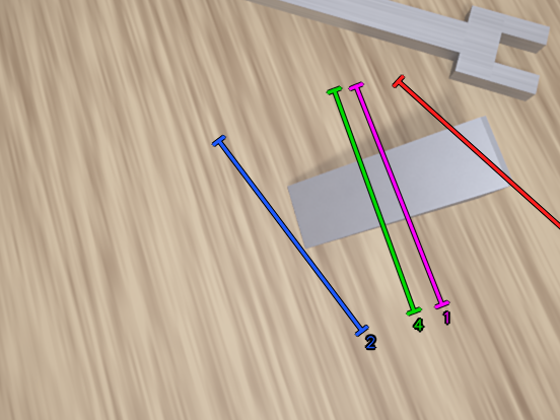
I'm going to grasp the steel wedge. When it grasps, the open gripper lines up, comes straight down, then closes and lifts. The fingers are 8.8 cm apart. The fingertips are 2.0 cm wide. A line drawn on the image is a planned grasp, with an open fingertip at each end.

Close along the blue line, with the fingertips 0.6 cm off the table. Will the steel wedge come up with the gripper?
No
